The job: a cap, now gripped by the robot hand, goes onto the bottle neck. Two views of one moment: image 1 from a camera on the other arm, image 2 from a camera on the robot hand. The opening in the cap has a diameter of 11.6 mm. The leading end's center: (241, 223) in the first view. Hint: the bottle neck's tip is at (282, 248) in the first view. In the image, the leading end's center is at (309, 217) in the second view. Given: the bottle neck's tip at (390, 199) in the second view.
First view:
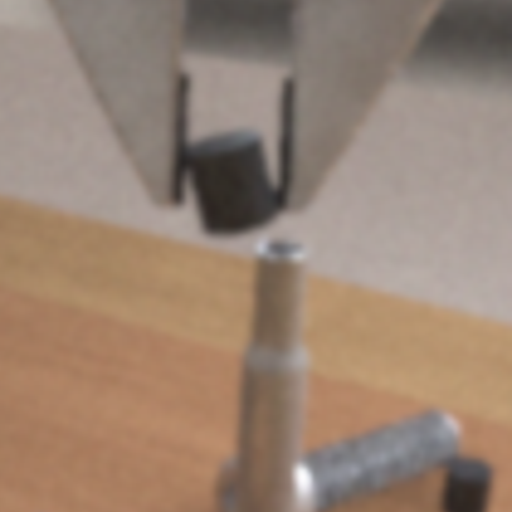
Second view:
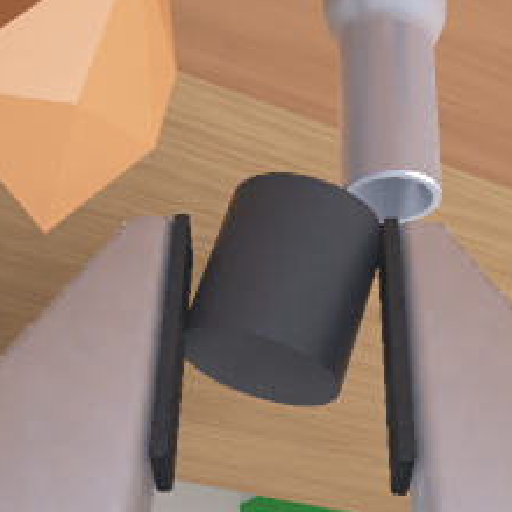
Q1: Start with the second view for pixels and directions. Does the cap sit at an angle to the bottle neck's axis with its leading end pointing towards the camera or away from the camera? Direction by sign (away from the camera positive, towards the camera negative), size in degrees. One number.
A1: +1
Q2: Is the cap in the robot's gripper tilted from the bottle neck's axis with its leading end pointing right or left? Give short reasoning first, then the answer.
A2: Leading end at (309, 217)
10 mm back along its center line: (279, 307)
If it were straight, that would be at (309, 312)
The difference has a component of 29.9 px left
At about 10.84 px/mm, that's 29.9 / 10.84 = 2.8 mm
Its rear end leans asin(2.8 / 10) = 16° that way, so its leading end points right
Final answer: Right
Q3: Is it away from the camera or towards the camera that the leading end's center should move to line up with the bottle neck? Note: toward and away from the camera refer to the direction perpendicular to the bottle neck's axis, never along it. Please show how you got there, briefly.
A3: The second view: leading end at (309, 217), bottle neck at (390, 199)
The first view: leading end at (241, 223), bottle neck at (282, 248)
Let g be the gap along the axis, d the offset away from the second view's camera, and s the offset to the right in the second view
s ≈ -8.0 mm
In the second view it looks 1.4 mm out along the axis: 0.86 g + 0.51 d + 0.02 s = 1.4
In the first view it looks 4.4 mm out along the axis: 0.95 g - 0.32 d + 0.04 s = 4.4
Solving: g = 3.8 mm, d = -3.4 mm
Final answer: Away
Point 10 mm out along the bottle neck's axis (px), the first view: (286, 198)
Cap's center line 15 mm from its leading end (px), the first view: (222, 148)
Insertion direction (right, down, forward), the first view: [-0.06, 0.93, 0.35]
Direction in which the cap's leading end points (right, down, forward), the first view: [0.22, 0.91, 0.35]
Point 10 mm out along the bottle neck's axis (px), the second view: (393, 289)
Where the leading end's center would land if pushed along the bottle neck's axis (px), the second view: (309, 183)
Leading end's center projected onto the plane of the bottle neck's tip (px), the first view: (240, 242)
